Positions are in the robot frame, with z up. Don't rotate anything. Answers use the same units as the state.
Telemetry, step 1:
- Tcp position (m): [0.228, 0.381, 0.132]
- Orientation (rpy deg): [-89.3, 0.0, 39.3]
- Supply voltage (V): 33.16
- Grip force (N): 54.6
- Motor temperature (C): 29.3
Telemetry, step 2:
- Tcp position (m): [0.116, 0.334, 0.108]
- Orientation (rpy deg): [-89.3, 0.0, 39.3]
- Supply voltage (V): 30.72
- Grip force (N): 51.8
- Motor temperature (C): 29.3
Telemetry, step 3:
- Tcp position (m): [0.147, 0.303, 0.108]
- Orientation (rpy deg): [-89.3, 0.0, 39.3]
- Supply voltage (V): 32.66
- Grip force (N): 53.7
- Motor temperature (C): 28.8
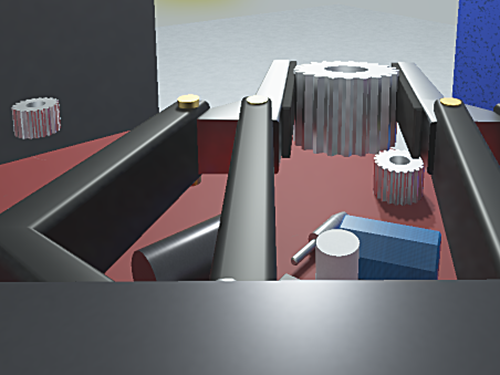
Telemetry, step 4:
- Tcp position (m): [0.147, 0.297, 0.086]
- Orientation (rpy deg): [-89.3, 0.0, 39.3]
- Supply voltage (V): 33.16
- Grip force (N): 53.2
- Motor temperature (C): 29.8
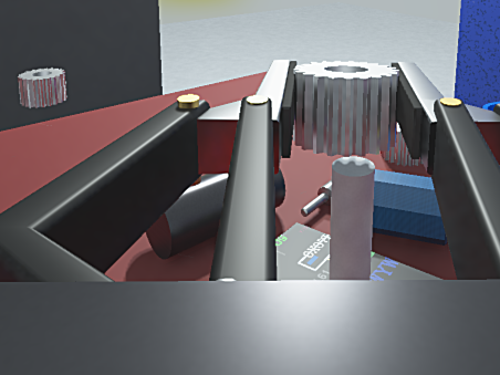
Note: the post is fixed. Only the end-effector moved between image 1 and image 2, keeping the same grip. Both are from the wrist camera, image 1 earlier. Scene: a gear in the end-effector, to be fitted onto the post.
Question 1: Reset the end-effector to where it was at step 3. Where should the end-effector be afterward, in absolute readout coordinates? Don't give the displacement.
[0.147, 0.303, 0.108]

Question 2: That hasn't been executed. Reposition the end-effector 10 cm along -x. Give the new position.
[0.047, 0.297, 0.086]

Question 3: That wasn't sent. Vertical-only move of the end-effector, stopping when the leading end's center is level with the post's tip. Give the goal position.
[0.147, 0.297, 0.077]
